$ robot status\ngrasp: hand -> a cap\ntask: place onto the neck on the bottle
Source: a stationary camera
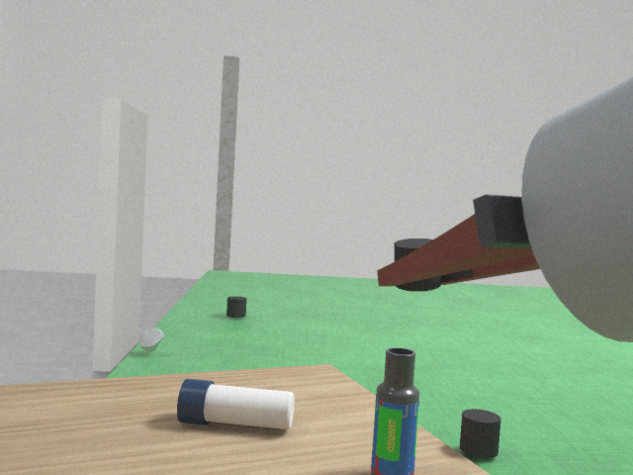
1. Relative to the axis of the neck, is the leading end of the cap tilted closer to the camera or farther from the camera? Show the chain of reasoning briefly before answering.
If it were straight, the cap would be seen about 82° from end-on
It's seen about 73° from end-on
Its top leans 82 - 73 = 9° closer to the camera, so its leading end points farther from the camera
Answer: Farther
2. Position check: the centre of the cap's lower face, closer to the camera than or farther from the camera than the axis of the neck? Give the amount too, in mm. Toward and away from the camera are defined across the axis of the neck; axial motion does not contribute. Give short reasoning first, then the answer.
Leading end at (417, 284), neck at (400, 351)
Gap along the axis ≈ 31.3 mm
Pushed straight on, it lands at (412, 358)
Its miss has a component of 6.0 px closer to the camera
Scale that way ≈ 0.6 px/mm
Offset = 6.0 / 0.6 = 10.0 mm
Answer: 10.0 mm closer
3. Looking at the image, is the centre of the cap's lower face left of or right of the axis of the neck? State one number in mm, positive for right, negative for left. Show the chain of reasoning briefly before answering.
Leading end at (417, 284), neck at (400, 351)
Gap along the axis ≈ 31.3 mm
Pushed straight on, it lands at (412, 358)
Its miss has a component of 12.0 px right
Scale that way ≈ 2.36 px/mm
Offset = 12.0 / 2.36 = 5.1 mm
Answer: +5.1
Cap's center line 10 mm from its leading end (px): (417, 261)
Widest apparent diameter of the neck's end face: 30 px
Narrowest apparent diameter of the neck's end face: 7 px
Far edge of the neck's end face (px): (401, 347)
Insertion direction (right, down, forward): [-0.06, 1.00, 0.07]
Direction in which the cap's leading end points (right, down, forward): [0.05, 0.98, 0.20]
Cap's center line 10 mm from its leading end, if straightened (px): (419, 260)
